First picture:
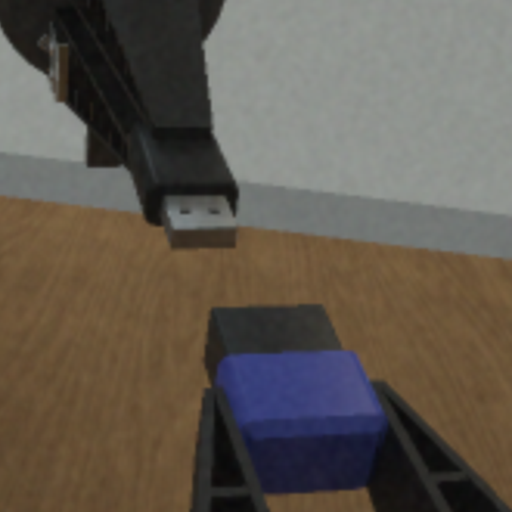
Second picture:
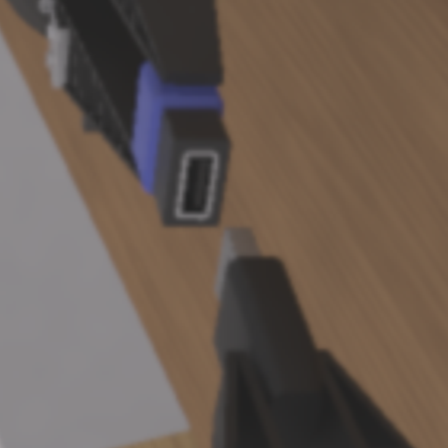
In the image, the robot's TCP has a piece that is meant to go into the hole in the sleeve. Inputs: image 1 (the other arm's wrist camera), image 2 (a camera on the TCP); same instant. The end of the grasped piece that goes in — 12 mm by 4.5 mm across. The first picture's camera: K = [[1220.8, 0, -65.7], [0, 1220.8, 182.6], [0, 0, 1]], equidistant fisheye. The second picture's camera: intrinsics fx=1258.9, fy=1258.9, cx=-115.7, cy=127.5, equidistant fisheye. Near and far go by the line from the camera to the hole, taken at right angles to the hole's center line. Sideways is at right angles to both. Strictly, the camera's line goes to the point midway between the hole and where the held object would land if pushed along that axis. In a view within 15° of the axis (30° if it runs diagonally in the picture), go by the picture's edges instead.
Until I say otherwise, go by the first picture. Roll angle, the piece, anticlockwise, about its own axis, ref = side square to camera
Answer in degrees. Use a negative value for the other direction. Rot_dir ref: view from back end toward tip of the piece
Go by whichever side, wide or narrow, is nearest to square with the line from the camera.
23
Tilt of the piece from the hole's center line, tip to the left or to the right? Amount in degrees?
0°
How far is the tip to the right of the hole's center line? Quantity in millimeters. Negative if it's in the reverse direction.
-4
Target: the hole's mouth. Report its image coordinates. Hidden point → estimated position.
(263, 333)
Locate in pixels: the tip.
(204, 238)
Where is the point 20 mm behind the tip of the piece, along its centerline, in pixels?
(184, 184)
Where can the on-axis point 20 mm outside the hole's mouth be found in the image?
(237, 265)
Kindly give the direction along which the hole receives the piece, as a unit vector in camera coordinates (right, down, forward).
[0.00, 0.47, -0.88]
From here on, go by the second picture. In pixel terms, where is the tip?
(232, 258)
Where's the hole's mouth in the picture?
(197, 185)
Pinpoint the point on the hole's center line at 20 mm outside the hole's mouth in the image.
(217, 246)
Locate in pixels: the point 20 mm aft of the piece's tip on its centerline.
(258, 334)
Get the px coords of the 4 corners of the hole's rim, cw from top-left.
(187, 155), (214, 155), (205, 214), (179, 214)
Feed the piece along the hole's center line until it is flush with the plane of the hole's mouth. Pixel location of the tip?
(200, 166)
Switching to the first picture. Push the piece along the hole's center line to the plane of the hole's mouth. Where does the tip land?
(238, 335)
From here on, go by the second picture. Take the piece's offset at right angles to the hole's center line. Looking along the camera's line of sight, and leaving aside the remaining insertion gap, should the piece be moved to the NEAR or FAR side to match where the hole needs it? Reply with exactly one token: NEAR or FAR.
FAR
